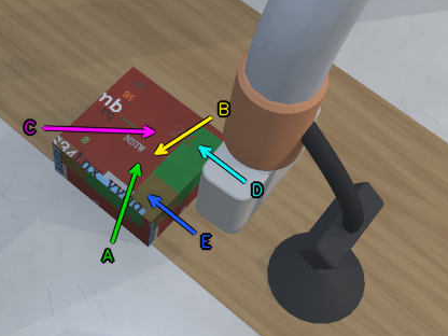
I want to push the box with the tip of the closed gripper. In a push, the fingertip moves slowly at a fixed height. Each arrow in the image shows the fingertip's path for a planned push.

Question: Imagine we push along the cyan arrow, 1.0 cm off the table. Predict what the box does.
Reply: It slides, and turns counterclockwise by about 15° (seen from above).
